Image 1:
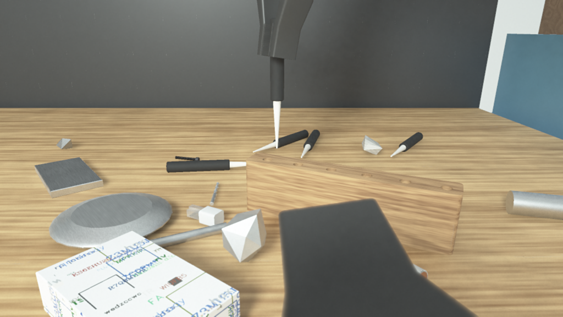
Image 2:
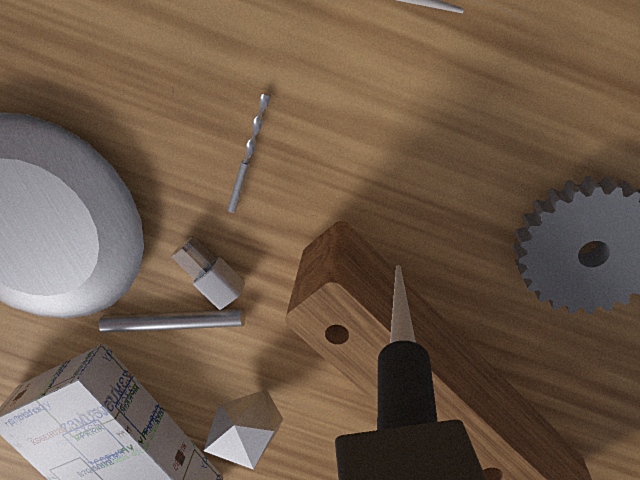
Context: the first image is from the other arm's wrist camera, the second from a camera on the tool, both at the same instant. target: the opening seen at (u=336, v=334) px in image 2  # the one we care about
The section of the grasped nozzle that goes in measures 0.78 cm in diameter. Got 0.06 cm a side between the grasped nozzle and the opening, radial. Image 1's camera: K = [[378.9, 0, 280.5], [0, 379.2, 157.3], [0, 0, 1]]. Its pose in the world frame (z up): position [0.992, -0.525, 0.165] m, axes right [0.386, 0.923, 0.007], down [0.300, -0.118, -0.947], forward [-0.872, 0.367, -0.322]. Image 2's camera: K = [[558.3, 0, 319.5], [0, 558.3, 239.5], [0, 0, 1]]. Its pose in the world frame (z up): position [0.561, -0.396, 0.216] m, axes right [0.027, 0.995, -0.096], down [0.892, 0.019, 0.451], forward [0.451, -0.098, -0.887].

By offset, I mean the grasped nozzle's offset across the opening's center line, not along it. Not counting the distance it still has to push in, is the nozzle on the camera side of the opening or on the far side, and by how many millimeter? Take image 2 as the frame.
On the camera side, 29.4 mm.
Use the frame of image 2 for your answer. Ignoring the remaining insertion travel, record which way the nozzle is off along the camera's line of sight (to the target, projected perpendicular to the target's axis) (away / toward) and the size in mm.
Toward, 29.4 mm
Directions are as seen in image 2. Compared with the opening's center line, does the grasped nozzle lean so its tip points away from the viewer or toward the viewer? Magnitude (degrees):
0°
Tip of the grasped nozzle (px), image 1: (276, 148)
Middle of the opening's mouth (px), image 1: (267, 159)
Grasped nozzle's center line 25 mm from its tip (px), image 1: (276, 123)
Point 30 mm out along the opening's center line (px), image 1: (267, 127)
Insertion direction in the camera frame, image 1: [-0.01, 0.95, 0.32]
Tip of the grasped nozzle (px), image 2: (398, 267)
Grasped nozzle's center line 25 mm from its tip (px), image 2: (400, 308)
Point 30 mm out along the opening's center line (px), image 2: (330, 391)
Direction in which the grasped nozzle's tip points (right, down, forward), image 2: [0.10, -0.45, 0.89]
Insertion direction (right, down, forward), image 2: [0.10, -0.45, 0.89]
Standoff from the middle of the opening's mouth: 0.2 mm
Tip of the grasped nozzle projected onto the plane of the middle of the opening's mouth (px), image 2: (398, 266)
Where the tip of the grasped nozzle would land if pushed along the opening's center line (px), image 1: (276, 148)
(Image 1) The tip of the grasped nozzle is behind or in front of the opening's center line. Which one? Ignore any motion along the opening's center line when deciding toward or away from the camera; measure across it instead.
Behind
